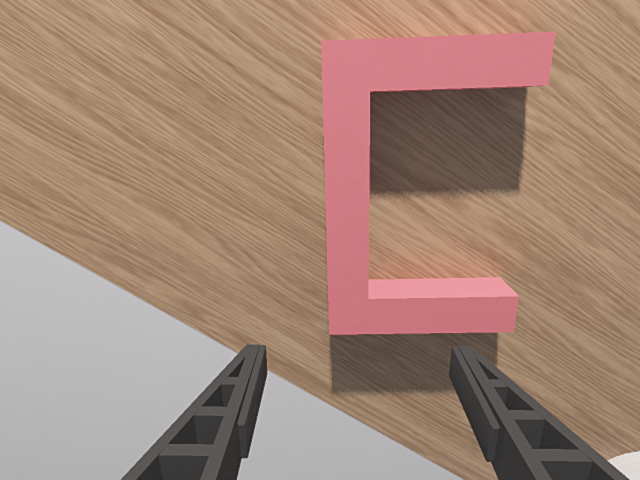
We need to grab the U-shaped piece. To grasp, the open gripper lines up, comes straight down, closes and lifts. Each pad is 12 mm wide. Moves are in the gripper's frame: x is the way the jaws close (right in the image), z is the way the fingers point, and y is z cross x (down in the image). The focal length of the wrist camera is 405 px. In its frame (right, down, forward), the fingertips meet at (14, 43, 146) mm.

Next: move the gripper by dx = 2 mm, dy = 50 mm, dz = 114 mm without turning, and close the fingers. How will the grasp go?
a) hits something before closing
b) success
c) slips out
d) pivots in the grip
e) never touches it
a

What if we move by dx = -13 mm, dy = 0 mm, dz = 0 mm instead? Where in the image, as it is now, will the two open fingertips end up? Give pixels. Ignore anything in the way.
(230, 358) and (412, 360)

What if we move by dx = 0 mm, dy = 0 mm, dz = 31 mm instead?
(277, 317) and (430, 318)

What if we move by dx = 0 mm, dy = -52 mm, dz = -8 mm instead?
(254, 228) and (473, 228)

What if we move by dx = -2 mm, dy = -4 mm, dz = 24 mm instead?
(270, 317) and (429, 318)

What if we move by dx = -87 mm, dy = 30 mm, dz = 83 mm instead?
(142, 316) and (254, 317)

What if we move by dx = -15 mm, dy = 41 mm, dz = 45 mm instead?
(255, 374) and (386, 376)

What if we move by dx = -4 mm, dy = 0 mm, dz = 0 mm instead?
(255, 359) and (437, 360)

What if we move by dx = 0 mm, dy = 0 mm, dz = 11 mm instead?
(271, 342) and (442, 344)
